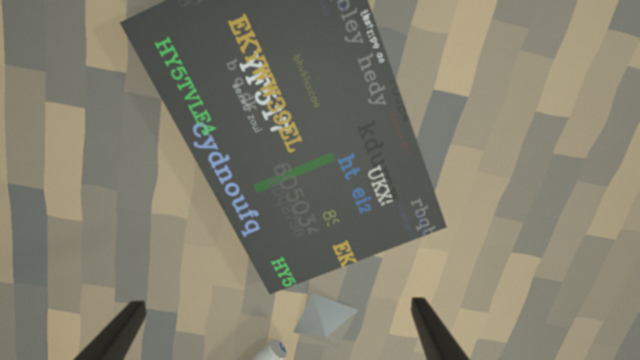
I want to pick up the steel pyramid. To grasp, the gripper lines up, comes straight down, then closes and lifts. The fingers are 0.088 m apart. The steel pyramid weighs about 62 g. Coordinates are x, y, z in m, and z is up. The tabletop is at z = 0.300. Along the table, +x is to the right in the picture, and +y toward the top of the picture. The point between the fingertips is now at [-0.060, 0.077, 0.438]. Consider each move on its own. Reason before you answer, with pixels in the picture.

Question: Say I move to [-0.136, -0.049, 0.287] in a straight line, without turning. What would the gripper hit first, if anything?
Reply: Path of the gripper's tip: [279, 305] to [200, 321]
Height above the table: 0.138 m to -0.013 m
After 0.194 m, a finger hits the table at [262, 317].
Answer: The table

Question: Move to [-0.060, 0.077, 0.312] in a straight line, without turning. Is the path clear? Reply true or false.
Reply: Path of the gripper's tip: [279, 305] to [293, 179]
Height above the table: 0.138 m to 0.012 m
After 0.119 m, a finger hits the book at [214, 187].
Answer: false
